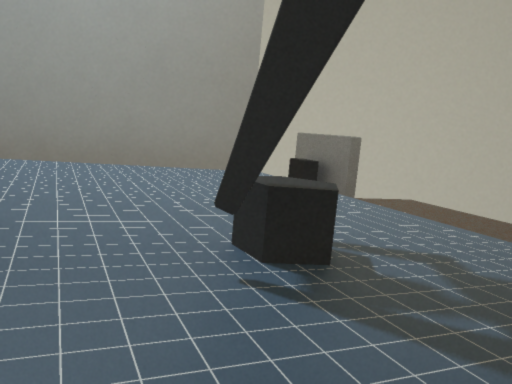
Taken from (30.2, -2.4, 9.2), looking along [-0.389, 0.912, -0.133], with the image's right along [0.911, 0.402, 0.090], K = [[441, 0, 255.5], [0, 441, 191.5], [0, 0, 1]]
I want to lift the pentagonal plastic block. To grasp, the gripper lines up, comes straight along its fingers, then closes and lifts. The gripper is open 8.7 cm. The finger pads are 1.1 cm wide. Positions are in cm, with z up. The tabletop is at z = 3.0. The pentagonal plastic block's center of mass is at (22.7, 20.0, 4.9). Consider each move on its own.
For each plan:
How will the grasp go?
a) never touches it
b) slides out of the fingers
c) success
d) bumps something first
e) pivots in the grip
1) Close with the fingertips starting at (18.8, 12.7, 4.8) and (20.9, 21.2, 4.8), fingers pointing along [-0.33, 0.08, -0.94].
d
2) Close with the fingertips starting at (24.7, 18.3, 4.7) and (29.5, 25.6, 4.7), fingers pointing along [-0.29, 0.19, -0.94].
d
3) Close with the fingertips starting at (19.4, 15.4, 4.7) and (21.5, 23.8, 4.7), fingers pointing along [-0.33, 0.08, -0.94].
c
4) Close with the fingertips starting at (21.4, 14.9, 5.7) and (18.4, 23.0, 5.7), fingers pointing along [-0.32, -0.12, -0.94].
b
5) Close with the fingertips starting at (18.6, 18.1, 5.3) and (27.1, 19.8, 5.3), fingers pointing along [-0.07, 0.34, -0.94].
c
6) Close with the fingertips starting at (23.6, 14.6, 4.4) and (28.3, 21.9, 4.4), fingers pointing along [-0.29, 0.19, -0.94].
a
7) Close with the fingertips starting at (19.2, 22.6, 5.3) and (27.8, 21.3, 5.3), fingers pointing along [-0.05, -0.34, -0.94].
c
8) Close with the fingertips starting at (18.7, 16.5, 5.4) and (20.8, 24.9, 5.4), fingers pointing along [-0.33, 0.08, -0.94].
c
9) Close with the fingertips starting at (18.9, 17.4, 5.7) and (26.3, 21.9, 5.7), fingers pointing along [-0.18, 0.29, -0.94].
c
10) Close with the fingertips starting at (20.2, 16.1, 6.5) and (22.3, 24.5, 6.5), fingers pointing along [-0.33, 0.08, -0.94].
c
